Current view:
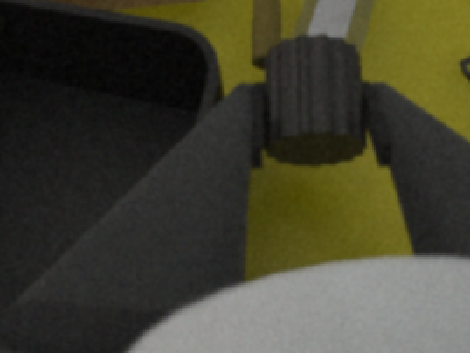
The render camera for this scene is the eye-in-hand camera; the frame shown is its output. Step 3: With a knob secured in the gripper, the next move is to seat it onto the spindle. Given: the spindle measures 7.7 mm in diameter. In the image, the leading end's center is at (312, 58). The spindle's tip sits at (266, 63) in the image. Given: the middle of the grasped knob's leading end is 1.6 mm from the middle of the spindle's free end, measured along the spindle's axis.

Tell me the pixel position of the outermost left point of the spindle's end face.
(253, 64)
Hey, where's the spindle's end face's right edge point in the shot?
(279, 63)
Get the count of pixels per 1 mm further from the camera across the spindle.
1.9
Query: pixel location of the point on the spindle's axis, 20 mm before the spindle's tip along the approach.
(265, 137)
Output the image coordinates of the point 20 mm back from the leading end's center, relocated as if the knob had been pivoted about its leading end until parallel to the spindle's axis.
(315, 134)
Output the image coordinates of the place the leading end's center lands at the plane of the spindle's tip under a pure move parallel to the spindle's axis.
(312, 53)
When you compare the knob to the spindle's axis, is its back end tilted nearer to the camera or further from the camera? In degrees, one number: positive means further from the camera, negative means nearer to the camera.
0
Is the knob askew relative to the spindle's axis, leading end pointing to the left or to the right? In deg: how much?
0°
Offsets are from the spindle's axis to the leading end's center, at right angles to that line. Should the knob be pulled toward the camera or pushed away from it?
pushed
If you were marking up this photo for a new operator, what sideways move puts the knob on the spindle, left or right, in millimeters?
Left, 11.5 mm
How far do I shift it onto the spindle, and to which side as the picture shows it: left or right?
11.5 mm to the left
